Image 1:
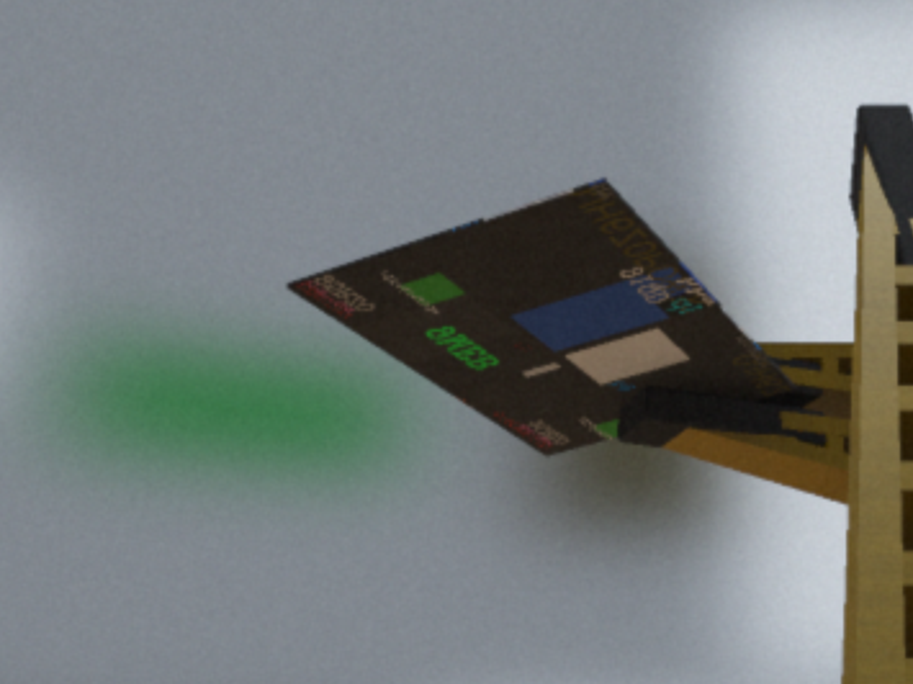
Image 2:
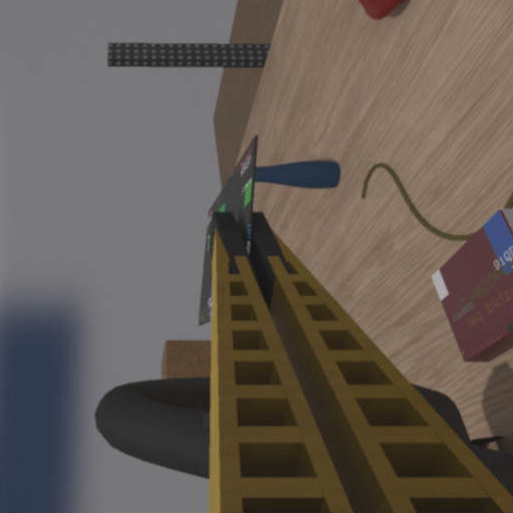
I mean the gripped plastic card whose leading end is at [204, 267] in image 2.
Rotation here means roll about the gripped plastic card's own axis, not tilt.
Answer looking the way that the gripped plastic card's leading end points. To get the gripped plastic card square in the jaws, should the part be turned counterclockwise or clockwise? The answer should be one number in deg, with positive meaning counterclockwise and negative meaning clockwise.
7
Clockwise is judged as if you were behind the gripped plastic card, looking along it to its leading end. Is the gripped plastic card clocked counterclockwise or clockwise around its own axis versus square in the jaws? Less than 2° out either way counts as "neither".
clockwise
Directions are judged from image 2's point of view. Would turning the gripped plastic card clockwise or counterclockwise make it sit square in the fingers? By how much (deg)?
counterclockwise, 7°
